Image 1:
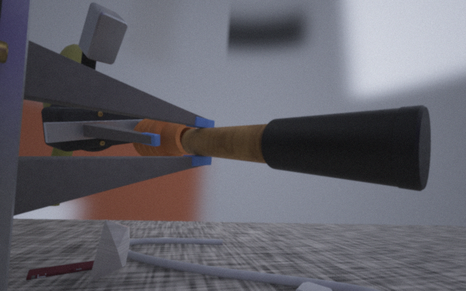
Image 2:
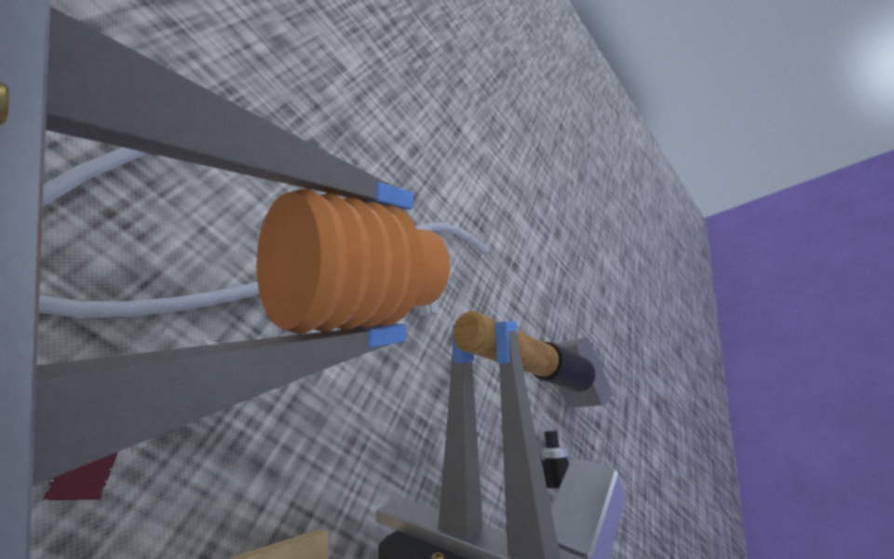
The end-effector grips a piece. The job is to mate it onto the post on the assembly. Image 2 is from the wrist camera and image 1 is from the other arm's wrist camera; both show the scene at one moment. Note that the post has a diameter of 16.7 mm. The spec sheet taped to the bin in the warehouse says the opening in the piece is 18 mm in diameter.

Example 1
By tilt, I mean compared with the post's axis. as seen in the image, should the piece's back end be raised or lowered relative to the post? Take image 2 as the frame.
it should be raised.
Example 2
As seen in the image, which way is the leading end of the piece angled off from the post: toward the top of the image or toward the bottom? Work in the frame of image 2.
top
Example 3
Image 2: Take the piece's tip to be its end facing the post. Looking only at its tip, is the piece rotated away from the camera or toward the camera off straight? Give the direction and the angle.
Away from the camera, 6°
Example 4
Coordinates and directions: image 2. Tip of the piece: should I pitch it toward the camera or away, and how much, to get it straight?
Toward, 6°
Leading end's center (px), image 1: (187, 138)
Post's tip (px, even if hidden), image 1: (191, 141)
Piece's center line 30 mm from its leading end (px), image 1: (163, 138)
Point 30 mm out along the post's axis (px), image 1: (172, 141)
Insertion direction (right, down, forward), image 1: [0.65, 0.02, -0.76]
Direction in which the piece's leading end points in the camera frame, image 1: [0.85, 0.01, -0.52]
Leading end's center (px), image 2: (422, 267)
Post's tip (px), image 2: (465, 329)
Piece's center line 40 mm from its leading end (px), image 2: (318, 262)
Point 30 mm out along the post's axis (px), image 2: (413, 308)
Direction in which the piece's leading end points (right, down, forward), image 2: [0.67, 0.02, 0.74]
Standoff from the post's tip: 3.19 cm
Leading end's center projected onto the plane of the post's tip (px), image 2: (475, 294)
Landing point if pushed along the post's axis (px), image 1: (209, 138)
